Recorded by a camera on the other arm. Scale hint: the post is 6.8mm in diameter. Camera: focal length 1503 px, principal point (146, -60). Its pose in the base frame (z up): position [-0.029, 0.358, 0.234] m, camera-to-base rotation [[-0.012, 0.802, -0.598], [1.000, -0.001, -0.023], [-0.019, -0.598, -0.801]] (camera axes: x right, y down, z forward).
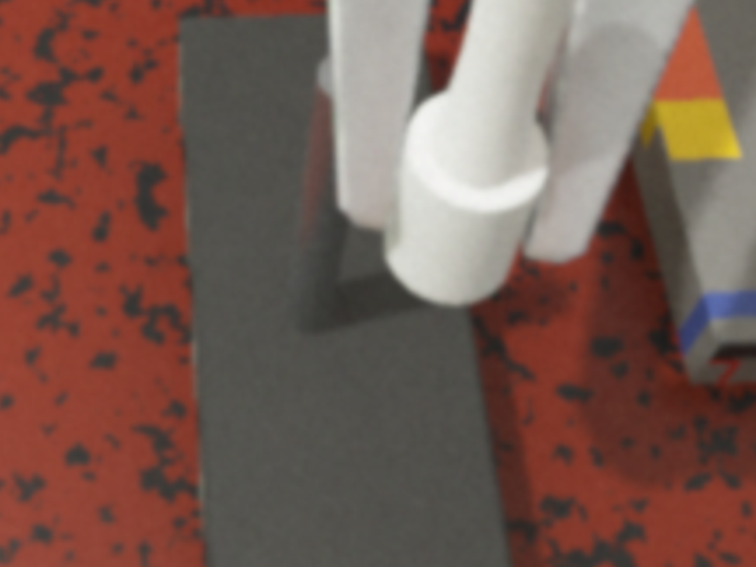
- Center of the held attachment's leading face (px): (447, 246)
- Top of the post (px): (347, 76)
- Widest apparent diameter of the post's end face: 60 px
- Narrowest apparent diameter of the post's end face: 50 px
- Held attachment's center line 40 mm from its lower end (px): (517, 20)
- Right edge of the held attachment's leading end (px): (510, 263)
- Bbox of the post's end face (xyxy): [317, 51, 377, 102]
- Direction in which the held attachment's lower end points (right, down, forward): [0.01, 0.63, 0.77]
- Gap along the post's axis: 1.3 mm
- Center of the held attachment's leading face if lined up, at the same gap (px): (348, 70)
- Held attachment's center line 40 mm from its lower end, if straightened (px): (514, 38)
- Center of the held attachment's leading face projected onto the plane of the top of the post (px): (445, 252)
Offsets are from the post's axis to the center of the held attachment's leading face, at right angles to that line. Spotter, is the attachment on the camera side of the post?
Yes
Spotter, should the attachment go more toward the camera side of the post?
No
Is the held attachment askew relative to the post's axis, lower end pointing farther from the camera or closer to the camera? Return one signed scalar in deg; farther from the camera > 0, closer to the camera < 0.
-2.7
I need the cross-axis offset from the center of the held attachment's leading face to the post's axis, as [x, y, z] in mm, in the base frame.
[-21.7, -8.8, 0.0]
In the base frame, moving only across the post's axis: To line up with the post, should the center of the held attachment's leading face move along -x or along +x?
-x
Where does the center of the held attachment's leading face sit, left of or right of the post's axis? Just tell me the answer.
Right
